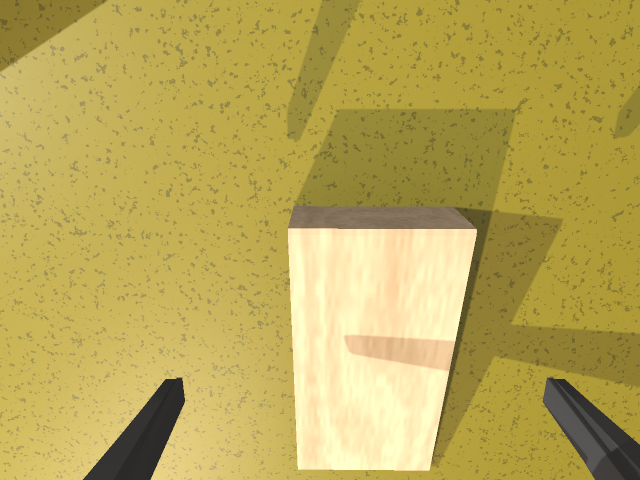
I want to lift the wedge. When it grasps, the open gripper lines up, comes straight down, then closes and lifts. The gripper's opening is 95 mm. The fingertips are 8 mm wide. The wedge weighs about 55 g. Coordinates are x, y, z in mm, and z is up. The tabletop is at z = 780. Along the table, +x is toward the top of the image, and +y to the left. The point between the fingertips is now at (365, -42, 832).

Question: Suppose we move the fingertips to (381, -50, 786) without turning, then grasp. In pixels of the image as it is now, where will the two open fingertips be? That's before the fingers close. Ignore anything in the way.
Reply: (241, 269) and (513, 268)

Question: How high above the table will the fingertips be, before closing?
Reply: 6 mm

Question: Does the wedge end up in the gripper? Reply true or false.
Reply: true

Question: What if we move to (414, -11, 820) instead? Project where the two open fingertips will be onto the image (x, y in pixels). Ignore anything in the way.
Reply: (57, 201) and (428, 199)
